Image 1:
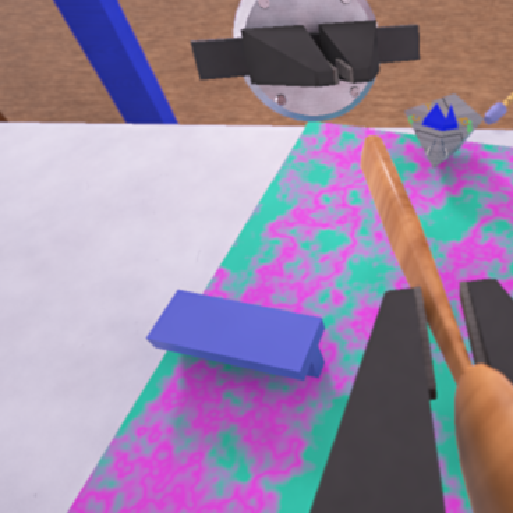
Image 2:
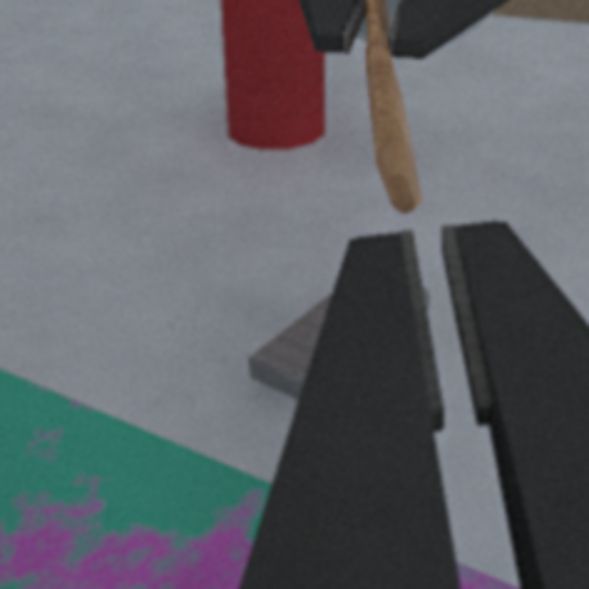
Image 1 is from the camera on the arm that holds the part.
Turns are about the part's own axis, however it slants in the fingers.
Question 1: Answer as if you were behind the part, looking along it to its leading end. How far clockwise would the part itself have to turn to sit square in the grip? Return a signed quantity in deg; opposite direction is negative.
-20
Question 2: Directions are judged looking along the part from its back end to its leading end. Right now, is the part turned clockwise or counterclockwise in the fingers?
clockwise
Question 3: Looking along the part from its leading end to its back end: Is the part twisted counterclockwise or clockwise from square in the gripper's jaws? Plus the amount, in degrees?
20 deg counterclockwise
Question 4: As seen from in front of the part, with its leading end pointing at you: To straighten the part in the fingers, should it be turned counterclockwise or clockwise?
clockwise
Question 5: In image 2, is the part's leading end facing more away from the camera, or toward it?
toward
